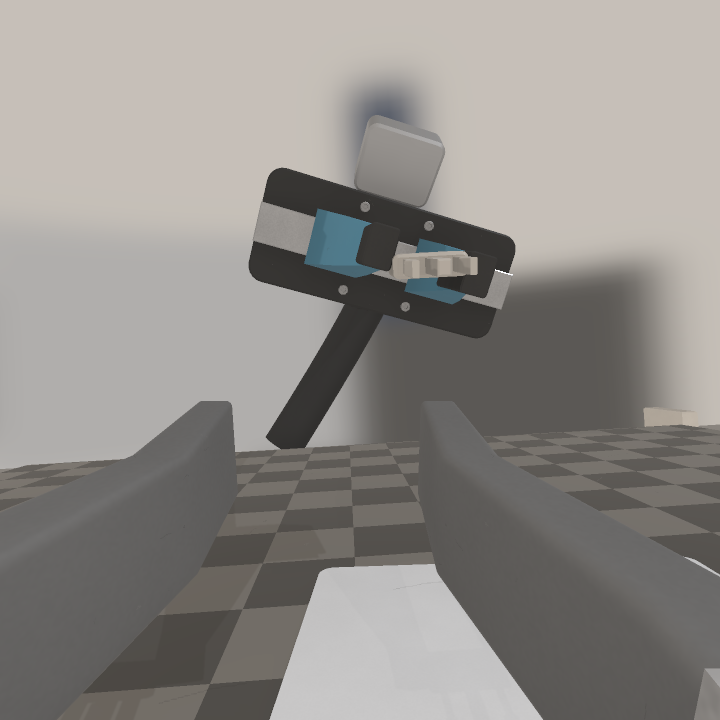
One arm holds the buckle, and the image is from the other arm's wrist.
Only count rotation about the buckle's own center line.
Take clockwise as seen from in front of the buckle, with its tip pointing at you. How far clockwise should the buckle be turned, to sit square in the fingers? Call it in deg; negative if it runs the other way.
18
